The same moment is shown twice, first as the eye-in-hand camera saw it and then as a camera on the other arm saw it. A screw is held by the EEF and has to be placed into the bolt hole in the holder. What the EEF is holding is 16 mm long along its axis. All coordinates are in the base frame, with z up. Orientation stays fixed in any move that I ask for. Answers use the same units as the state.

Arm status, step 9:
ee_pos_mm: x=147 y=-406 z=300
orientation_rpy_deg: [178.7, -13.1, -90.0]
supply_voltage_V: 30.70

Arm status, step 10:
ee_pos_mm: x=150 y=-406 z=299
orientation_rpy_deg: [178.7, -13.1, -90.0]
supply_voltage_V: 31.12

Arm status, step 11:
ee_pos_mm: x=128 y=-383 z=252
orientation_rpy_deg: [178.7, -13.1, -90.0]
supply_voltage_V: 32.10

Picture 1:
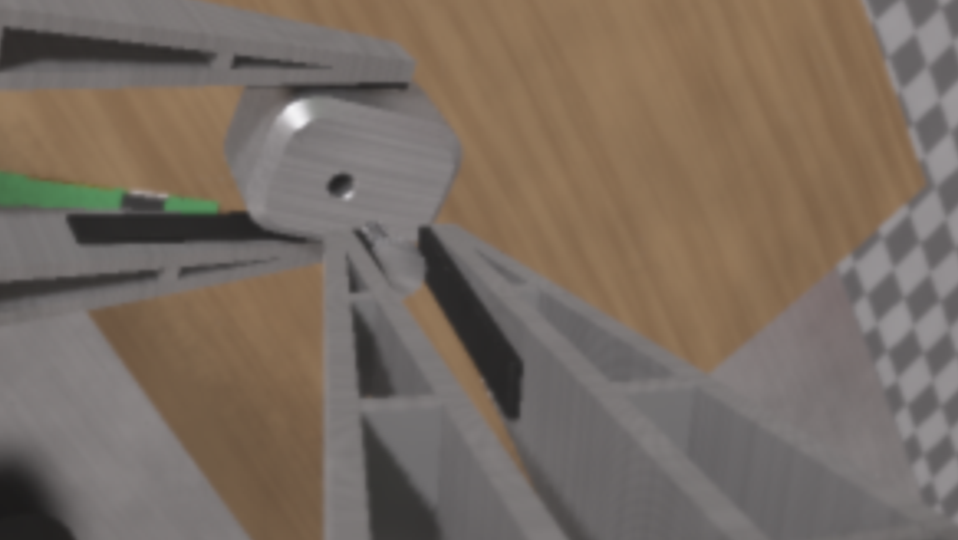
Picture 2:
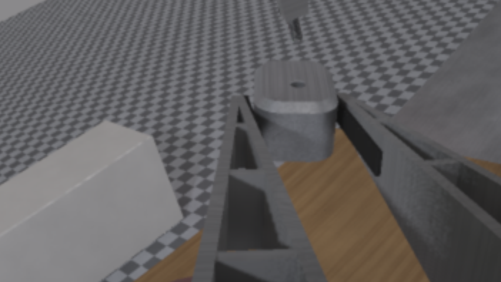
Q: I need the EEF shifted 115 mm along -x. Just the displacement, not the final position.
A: x=-115 y=0 z=0
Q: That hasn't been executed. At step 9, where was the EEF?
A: x=147 y=-406 z=300
